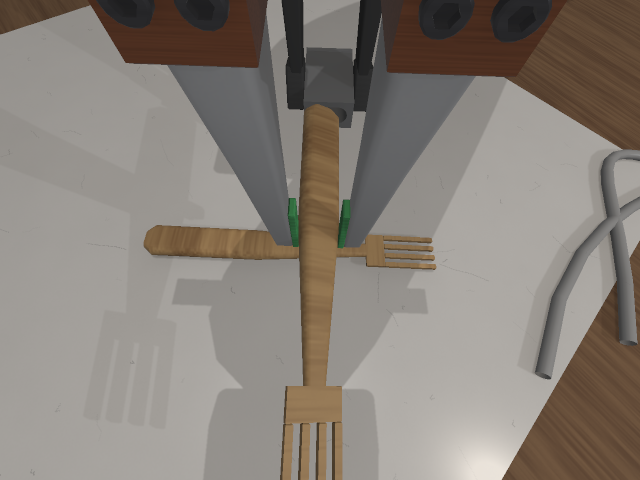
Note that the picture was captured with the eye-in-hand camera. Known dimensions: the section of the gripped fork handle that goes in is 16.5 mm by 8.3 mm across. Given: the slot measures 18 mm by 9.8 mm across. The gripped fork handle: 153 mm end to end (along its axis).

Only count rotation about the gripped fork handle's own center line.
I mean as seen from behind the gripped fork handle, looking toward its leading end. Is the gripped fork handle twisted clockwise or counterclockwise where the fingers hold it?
Clockwise
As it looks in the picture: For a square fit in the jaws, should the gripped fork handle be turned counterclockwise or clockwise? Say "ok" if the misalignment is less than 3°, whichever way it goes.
Counterclockwise
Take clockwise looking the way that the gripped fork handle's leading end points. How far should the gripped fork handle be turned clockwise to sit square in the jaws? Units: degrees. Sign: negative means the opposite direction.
-23.1
